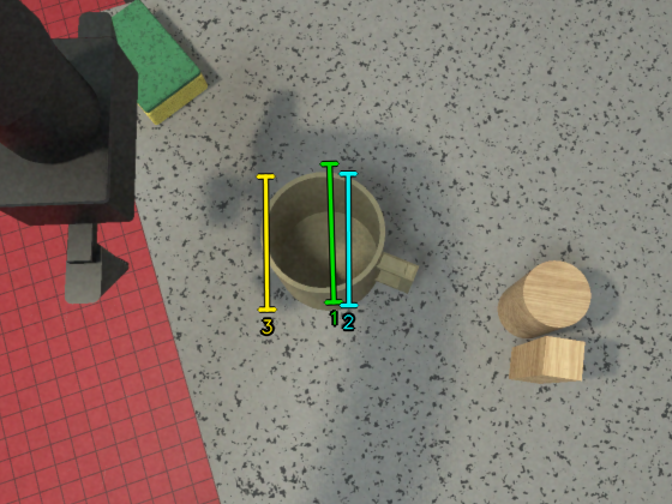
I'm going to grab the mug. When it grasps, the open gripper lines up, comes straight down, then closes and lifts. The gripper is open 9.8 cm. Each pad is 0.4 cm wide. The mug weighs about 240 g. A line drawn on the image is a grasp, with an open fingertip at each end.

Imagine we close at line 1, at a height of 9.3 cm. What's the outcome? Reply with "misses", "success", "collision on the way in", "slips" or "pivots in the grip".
misses
